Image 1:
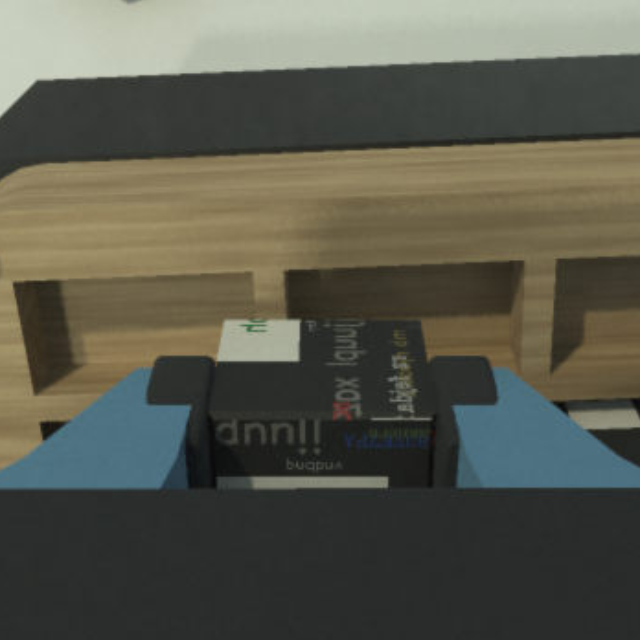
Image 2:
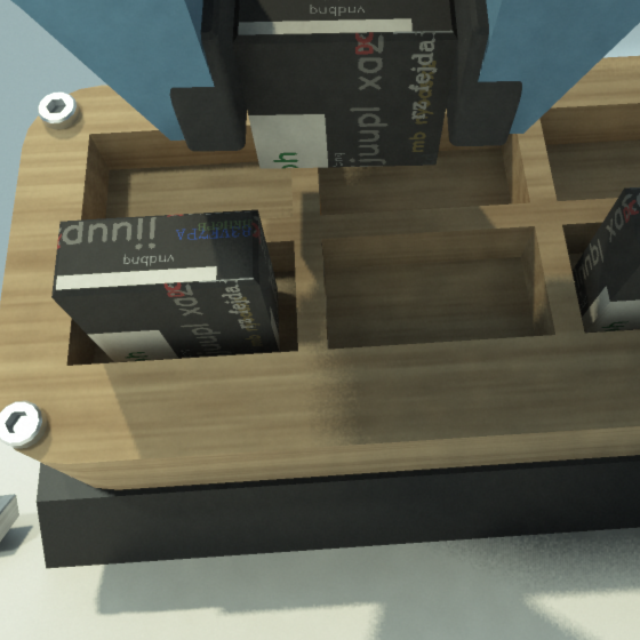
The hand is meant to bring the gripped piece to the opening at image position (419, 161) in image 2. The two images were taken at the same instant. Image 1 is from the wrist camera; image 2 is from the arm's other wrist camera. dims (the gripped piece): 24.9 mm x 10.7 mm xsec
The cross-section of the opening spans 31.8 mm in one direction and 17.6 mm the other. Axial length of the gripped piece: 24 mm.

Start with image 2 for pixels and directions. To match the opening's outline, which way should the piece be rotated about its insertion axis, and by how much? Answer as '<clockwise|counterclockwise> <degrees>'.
counterclockwise 3
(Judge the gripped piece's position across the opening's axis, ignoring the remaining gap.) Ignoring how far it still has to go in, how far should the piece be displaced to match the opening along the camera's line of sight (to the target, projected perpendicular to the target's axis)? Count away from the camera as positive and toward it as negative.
+2 mm
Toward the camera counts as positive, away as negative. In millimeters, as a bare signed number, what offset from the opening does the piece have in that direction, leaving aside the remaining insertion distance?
2
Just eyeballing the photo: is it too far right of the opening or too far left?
It's too far left.
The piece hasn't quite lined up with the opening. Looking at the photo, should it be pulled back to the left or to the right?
It should be pulled back to the right.
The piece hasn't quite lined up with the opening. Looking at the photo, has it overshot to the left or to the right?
It has overshot to the left.
